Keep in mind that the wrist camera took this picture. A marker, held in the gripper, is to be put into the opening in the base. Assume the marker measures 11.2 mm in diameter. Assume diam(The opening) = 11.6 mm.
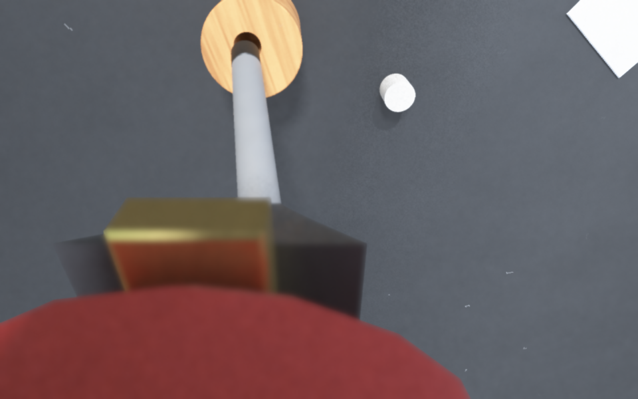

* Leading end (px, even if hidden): [245, 52]
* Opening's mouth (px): [247, 46]
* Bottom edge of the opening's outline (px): [248, 60]
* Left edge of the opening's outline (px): [233, 46]
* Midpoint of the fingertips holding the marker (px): [270, 248]
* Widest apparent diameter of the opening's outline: 30 px
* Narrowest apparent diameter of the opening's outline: 27 px
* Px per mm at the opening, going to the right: 2.4
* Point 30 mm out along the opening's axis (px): [239, 66]
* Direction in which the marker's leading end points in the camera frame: [-0.16, -0.74, 0.65]
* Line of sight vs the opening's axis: 14 deg
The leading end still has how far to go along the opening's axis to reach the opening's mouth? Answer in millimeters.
Can't tell exactly from nearly end-on: probably 3 to 22 mm. A side view would settle it.
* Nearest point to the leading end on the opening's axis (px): [245, 52]
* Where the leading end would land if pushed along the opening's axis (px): [247, 46]
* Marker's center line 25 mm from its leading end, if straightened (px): [238, 71]
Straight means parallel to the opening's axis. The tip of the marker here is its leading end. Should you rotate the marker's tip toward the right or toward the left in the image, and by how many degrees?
Toward the right, 7°
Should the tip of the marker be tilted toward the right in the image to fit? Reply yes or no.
yes
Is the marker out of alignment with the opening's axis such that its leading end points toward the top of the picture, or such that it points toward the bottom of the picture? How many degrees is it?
15 deg up
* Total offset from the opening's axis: 0.0 mm
